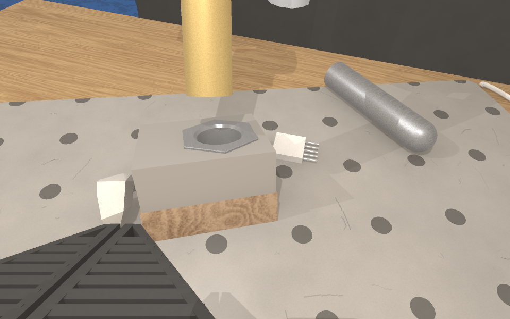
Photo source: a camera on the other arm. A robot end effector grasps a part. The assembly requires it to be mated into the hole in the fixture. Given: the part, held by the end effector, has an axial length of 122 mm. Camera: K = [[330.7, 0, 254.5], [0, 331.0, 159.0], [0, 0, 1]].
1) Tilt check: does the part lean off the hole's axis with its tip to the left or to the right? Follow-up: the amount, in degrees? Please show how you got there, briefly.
Tip at (209, 94)
50 mm back along its center line: (206, 10)
If it were straight, that would be at (202, 10)
The difference has a component of 4.3 px to the right
At about 1.7 px/mm, that's 4.3 / 1.7 = 2.5 mm
Its tail end leans asin(2.5 / 50) = 3° that way, so its tip points to the left
=> left, 3°
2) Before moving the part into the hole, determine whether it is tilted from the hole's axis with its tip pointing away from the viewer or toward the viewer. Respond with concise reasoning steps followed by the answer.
If it were straight, the part would be seen about 73° from end-on
It's seen about 84° from end-on
Its tail end leans 84 - 73 = 11° away from the viewer, so its tip points toward the viewer
=> toward
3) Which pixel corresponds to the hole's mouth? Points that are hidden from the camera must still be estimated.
(219, 133)
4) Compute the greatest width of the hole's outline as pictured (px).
45 px
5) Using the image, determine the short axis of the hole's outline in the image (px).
18 px
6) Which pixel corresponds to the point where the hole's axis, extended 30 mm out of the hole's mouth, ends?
(215, 91)
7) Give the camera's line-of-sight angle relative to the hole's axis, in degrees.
66°
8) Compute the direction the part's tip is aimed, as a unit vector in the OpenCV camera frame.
[0.00, 0.96, 0.29]
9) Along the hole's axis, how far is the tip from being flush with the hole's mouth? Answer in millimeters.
28.0 mm
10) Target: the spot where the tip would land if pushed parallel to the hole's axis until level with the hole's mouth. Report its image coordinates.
(213, 133)
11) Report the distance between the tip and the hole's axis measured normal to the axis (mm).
4.0 mm
